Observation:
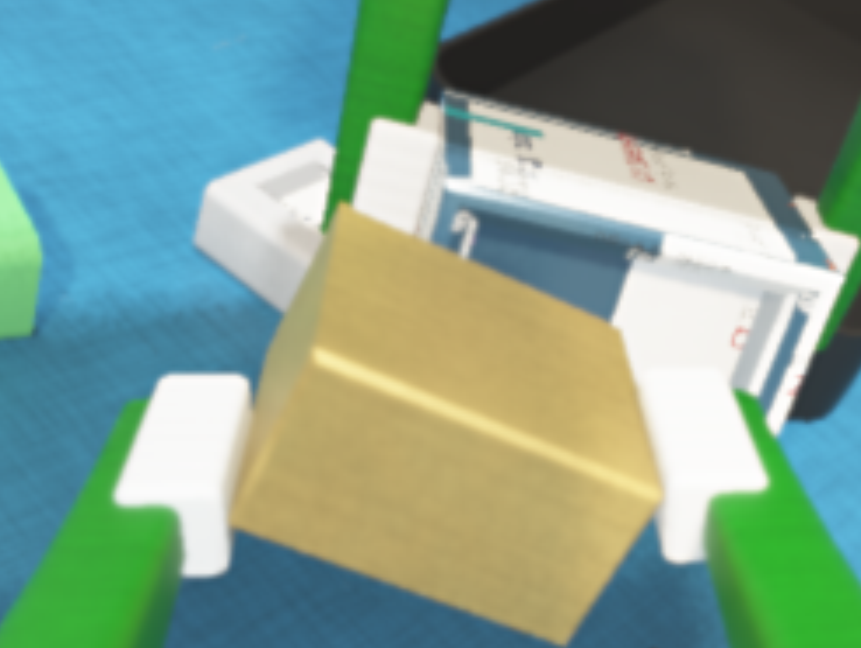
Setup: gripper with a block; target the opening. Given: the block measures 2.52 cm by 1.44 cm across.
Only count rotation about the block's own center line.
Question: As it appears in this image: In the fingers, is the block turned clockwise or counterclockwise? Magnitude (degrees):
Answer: clockwise, 26.7°
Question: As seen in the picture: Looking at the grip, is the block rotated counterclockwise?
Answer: no
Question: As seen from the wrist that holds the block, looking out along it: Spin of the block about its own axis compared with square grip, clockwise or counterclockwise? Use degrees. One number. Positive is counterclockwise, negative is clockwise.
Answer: -26.7
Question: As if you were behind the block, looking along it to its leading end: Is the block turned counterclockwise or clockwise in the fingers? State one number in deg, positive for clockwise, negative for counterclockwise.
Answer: 26.7
